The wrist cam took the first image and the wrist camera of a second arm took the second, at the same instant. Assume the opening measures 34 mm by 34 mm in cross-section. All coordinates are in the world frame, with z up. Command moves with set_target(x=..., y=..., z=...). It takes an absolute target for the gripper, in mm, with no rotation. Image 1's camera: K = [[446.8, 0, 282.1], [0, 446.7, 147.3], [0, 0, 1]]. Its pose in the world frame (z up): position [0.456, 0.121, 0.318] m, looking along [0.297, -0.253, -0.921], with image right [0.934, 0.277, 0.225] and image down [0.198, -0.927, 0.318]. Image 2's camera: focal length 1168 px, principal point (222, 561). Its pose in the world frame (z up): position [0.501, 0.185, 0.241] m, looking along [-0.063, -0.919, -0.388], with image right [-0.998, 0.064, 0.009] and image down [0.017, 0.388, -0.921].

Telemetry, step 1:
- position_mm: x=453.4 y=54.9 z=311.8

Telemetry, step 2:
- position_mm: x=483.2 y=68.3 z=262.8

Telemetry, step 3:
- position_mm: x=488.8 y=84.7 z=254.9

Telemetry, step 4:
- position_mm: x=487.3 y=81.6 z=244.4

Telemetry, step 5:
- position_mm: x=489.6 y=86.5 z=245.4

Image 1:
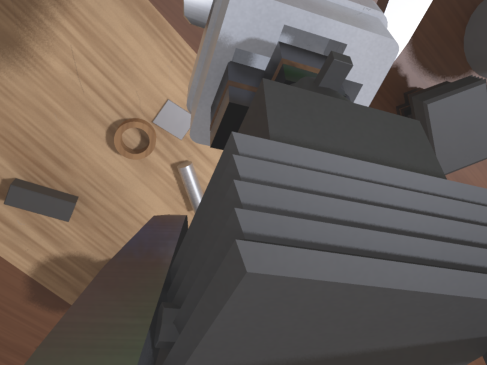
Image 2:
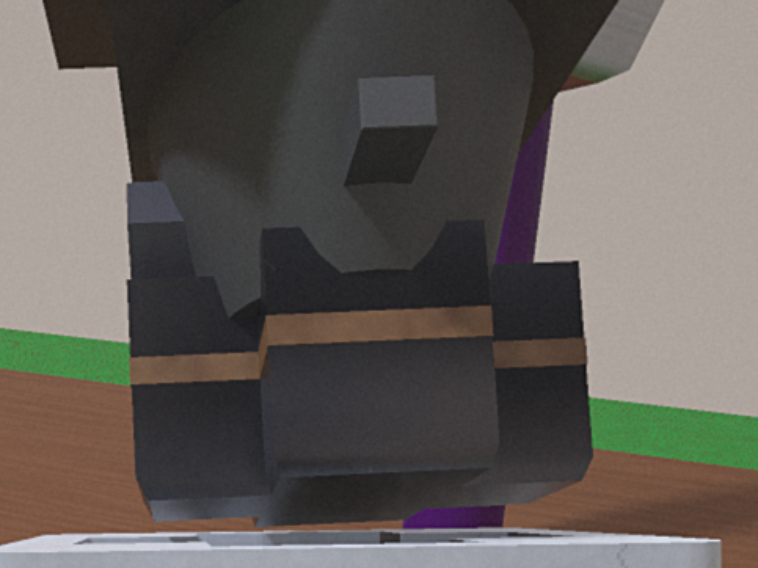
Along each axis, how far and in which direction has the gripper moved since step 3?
x=0.8 y=1.8 z=-9.5
